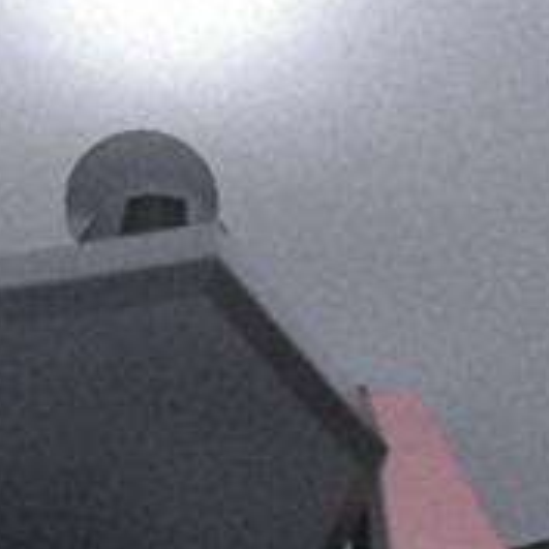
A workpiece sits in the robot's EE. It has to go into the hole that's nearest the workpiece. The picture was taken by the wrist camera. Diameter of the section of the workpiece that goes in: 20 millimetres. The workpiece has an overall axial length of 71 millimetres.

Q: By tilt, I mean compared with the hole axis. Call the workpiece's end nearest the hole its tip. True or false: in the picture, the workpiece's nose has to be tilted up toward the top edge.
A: True
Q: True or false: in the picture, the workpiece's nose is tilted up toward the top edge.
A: False
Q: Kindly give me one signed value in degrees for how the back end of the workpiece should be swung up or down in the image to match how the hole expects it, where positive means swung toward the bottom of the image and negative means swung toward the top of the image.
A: +2°
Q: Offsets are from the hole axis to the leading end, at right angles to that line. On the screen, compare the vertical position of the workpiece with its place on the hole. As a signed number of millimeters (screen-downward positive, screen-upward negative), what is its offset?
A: +3.9 mm
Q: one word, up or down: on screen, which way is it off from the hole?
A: down
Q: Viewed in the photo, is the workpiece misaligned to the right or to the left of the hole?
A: Right
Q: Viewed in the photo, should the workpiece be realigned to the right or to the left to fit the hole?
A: Left
